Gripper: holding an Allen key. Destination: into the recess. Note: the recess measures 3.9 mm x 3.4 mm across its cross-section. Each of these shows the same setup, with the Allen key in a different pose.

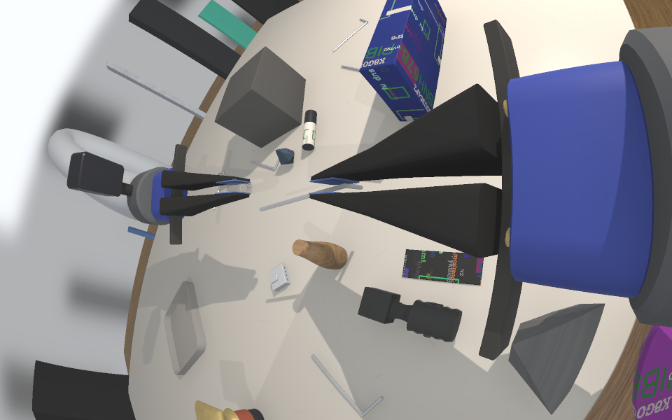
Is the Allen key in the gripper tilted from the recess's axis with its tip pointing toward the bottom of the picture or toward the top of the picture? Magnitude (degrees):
down, 17°
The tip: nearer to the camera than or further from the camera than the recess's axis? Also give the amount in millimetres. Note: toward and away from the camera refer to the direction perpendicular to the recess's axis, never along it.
nearer, 3 mm

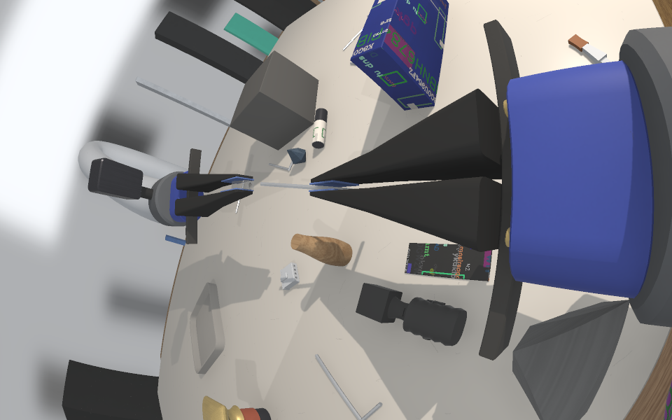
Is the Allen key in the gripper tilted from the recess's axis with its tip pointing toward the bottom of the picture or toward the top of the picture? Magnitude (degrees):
up, 4°
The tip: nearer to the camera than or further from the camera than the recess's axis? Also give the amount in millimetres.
nearer, 3 mm

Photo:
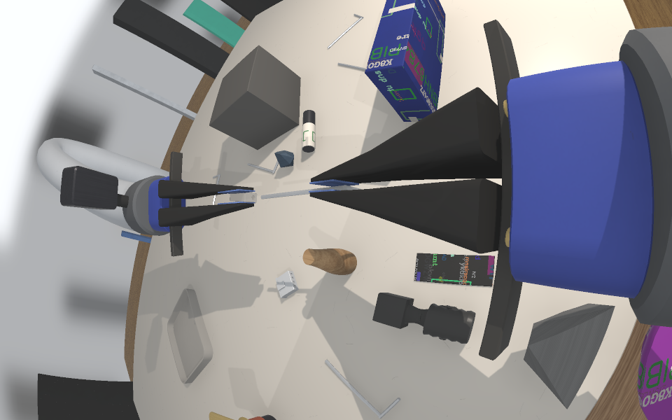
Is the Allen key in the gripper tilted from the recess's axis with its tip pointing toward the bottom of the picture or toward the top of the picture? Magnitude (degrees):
down, 6°
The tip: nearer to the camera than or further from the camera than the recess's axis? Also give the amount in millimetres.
further, 1 mm

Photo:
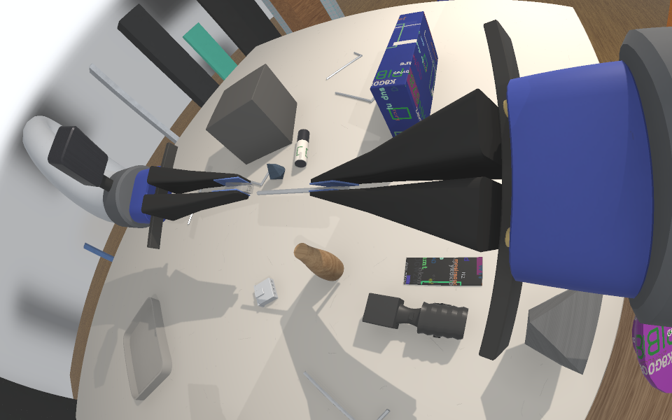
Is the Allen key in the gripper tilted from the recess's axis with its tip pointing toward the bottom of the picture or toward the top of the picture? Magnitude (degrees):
down, 5°
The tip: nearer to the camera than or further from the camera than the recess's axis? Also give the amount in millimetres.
nearer, 3 mm

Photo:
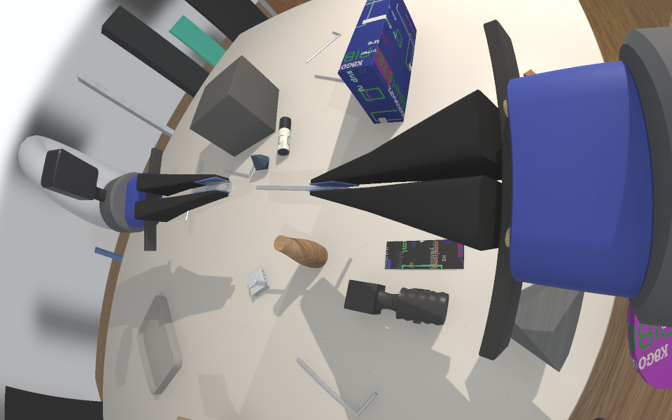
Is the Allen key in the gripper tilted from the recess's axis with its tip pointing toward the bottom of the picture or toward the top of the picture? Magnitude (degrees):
up, 2°
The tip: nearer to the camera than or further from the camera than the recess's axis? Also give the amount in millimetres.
further, 1 mm
